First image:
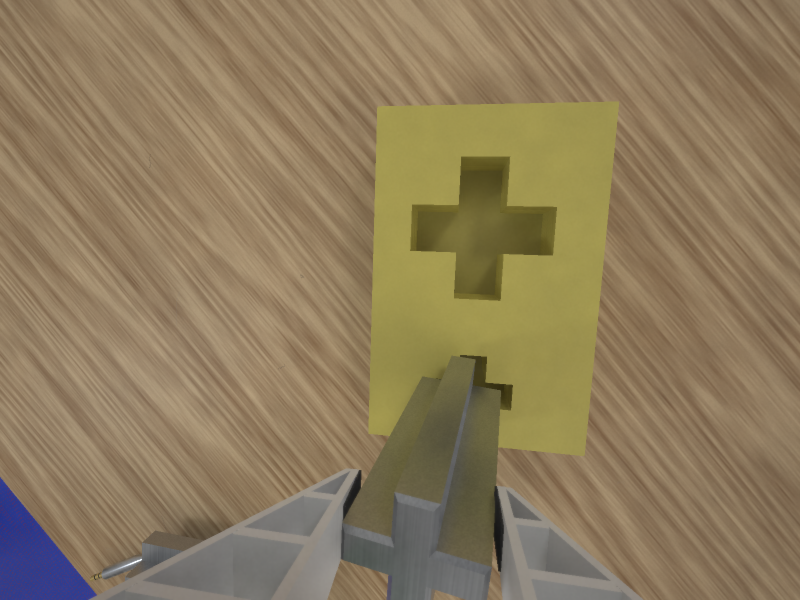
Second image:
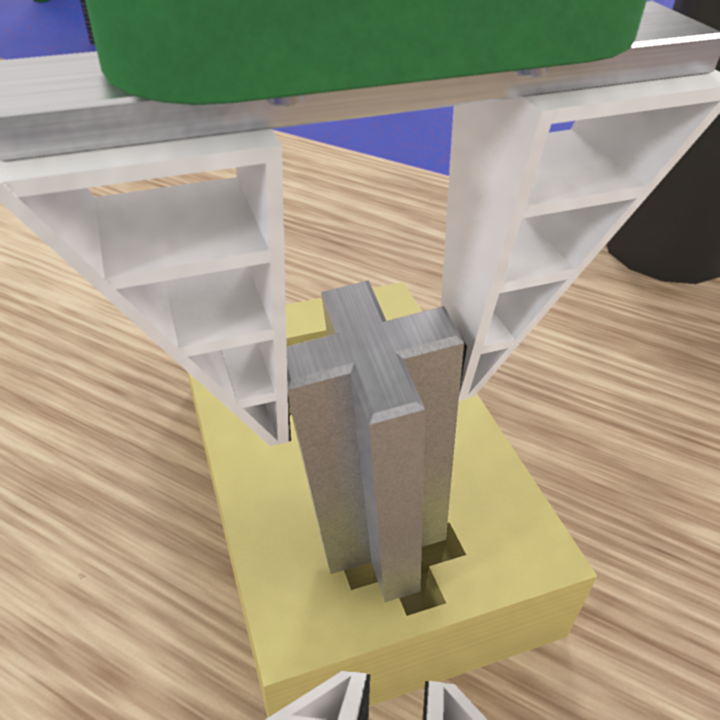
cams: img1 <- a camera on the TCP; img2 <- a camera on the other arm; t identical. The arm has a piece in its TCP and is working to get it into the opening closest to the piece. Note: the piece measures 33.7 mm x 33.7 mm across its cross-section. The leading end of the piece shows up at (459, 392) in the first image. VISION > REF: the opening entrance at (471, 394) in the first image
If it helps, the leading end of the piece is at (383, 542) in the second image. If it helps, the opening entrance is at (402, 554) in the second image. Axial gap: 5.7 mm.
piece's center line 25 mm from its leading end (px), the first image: (451, 421)
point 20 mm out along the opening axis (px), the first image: (473, 412)
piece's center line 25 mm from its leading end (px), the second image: (380, 500)
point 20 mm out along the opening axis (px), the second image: (407, 514)
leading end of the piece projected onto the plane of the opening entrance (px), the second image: (382, 553)
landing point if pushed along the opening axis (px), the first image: (459, 388)
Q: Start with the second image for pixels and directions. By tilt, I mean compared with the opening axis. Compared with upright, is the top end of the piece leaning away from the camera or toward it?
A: toward
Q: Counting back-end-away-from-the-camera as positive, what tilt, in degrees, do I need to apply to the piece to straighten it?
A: 9 degrees
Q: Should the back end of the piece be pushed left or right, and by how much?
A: Right, 4°
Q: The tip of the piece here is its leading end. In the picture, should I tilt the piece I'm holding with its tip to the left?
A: Yes
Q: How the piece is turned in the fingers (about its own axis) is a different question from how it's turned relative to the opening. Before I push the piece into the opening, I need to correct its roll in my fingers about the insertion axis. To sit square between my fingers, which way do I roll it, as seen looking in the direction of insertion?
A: Counterclockwise
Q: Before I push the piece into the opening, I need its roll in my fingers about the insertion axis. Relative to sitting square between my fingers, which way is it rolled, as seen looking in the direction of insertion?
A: Clockwise
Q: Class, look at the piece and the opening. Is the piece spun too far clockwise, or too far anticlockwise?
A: clockwise
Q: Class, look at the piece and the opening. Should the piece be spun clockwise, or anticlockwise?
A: anticlockwise
